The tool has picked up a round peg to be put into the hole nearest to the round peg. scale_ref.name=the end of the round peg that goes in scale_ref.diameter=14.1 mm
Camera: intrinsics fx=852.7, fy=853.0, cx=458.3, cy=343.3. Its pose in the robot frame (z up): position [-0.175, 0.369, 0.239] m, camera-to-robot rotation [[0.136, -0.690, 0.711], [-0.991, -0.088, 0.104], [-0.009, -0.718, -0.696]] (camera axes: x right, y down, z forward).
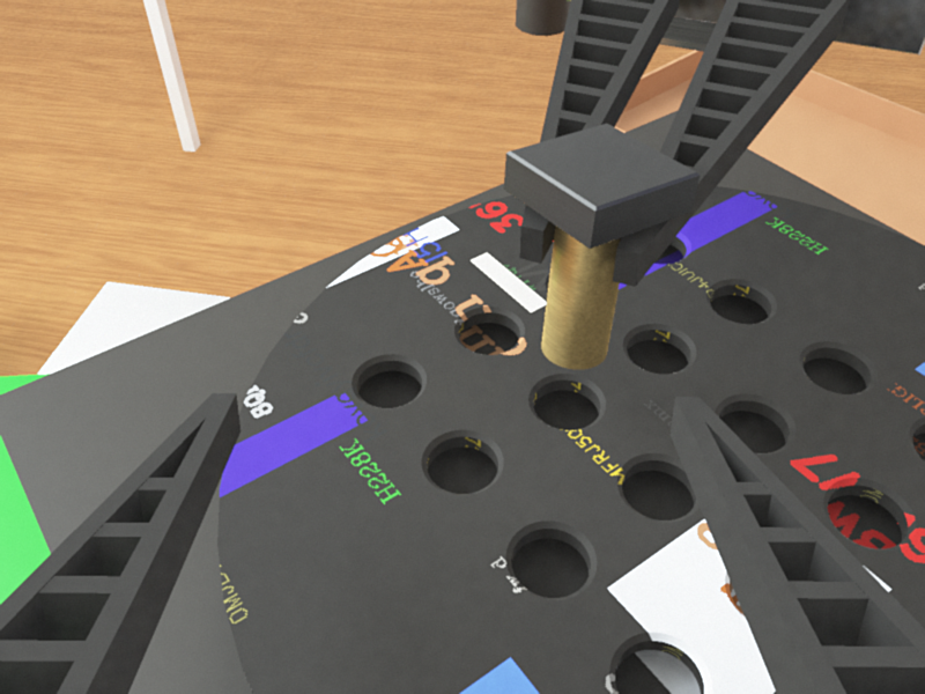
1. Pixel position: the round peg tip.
(574, 348)

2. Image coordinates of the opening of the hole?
(567, 401)

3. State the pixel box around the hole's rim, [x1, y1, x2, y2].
[533, 376, 601, 427]

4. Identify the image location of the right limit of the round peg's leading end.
(606, 352)

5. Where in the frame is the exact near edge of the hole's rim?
(564, 426)

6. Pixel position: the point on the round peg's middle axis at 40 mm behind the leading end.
(599, 181)

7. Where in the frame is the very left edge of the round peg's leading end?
(541, 344)

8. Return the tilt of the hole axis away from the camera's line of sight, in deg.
42°

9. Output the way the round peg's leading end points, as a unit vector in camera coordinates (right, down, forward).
[-0.03, 0.78, 0.62]

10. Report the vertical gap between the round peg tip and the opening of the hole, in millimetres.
16.0 mm

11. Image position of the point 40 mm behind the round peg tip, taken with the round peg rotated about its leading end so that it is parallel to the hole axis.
(592, 191)

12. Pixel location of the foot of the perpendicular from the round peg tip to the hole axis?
(573, 351)

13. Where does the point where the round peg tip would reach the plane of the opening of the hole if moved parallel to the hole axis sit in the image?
(568, 398)

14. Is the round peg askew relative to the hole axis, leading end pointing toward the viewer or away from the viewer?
Toward

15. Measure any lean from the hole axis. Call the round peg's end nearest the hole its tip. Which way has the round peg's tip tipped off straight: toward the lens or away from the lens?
Toward the lens, by 6°.

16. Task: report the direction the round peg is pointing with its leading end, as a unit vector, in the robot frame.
[-0.10, 0.03, -0.99]

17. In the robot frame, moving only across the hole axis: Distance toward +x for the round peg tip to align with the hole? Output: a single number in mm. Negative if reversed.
-0.8

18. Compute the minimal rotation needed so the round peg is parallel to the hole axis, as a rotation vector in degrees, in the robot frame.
[-2, -6, 0]

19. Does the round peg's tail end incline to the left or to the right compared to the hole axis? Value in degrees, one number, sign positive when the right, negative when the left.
1

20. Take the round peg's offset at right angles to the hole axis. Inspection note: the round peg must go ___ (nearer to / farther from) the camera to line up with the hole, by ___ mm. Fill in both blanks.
Nearer to, 0.9 mm

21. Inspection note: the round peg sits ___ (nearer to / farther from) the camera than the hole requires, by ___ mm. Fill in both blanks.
Farther from, 0.9 mm

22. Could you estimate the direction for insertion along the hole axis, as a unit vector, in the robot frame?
[0.00, 0.00, -1.00]
